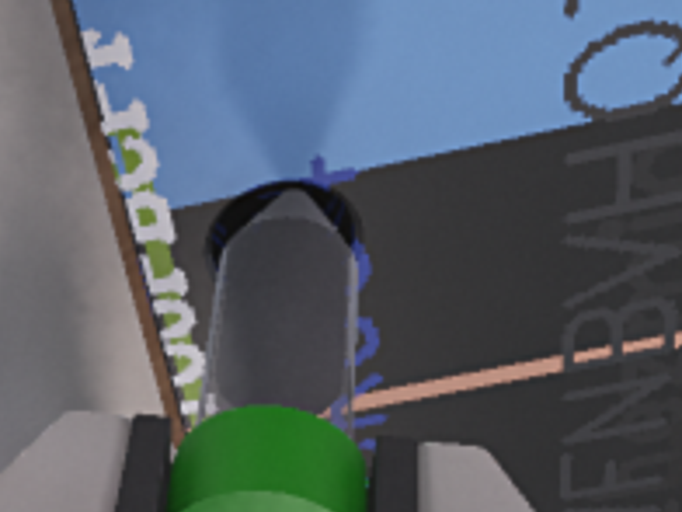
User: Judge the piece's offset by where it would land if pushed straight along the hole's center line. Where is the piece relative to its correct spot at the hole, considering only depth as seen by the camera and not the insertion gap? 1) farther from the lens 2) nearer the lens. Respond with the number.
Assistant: 2

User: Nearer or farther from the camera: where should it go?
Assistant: farther

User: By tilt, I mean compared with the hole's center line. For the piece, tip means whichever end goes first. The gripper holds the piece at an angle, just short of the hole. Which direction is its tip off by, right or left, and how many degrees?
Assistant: Right, 11 degrees

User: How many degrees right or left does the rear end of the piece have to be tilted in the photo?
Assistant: 11° right.

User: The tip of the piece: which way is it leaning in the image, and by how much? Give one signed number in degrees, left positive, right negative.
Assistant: -11°

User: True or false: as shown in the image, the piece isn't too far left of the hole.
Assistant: True

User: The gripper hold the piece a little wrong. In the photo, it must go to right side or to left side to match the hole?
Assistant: Left side

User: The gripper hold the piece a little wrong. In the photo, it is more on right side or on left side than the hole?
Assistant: Right side
